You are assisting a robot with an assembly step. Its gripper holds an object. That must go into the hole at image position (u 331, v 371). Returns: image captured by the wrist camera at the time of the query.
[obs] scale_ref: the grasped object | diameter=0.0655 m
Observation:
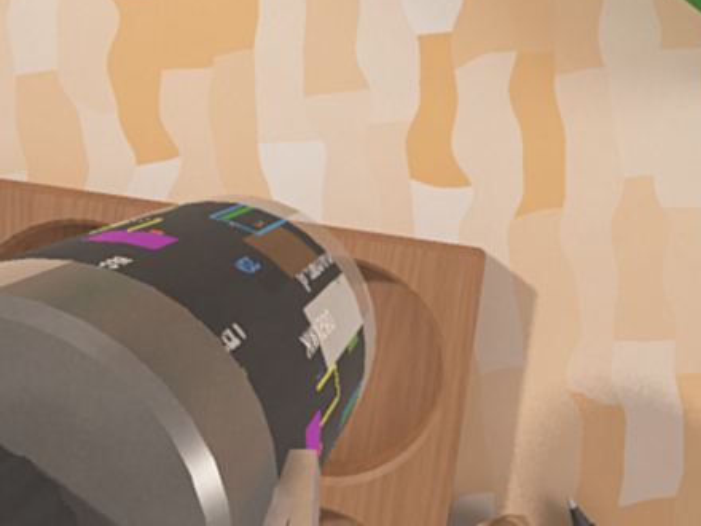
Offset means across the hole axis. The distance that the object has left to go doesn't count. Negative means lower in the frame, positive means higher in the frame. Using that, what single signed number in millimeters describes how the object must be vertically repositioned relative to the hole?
-36 mm
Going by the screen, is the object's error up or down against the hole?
The error is up on the screen.
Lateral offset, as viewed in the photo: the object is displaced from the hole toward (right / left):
Left
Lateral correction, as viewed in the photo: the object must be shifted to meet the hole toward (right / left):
Right
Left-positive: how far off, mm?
3 mm
